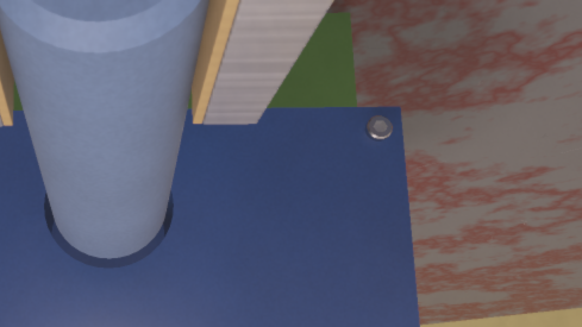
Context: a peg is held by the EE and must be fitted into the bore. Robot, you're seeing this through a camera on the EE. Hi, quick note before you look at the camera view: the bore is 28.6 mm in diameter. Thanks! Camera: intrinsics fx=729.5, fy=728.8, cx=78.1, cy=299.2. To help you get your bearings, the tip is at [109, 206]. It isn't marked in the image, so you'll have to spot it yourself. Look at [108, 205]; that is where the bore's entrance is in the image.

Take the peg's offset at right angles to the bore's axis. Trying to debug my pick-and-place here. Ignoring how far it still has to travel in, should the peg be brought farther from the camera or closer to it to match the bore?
Farther
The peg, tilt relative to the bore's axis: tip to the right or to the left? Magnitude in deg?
right, 1 degree
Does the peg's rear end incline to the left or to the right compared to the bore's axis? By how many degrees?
left, 1 degree
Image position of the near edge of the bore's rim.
[107, 268]
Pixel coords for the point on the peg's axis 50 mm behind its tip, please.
[104, 90]
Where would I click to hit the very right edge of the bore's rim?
[173, 206]
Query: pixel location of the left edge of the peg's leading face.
[62, 205]
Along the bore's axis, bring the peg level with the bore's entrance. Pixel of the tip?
[108, 220]
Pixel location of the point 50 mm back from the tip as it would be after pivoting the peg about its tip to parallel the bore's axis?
[112, 90]
